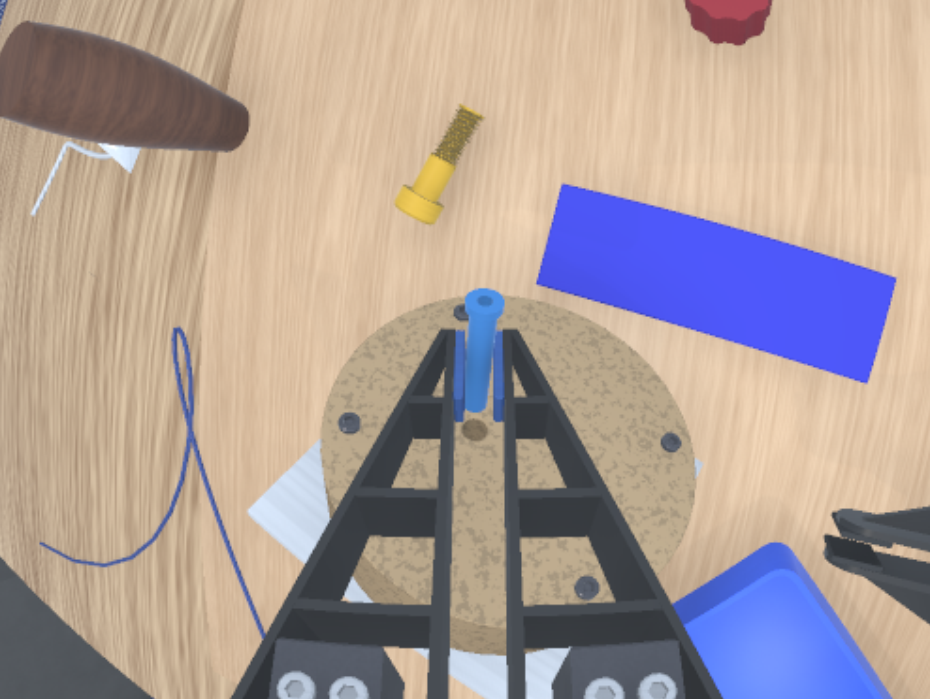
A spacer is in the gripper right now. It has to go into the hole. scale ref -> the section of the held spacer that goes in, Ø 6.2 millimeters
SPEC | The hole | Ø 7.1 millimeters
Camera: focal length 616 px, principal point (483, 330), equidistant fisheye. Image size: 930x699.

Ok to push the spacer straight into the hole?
No. Swing the spacer's back end 6 degrees right and 5 degrees closer to the camera, pivoting on its leading end. Shift the spacer 1.9 mm right and 3.7 mm farther from the camera. Then slide it straight in.
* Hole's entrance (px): (475, 428)
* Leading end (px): (474, 402)
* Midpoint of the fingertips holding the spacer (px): (479, 342)
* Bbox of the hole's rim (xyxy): [462, 417, 488, 439]
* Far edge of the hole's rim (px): (478, 417)
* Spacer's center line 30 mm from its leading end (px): (483, 313)
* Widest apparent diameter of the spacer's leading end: 25 px
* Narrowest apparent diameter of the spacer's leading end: 19 px
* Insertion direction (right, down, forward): [-0.16, 0.64, 0.75]
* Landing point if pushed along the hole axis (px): (465, 437)
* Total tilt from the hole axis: 7 degrees
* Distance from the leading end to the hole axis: 4.2 mm
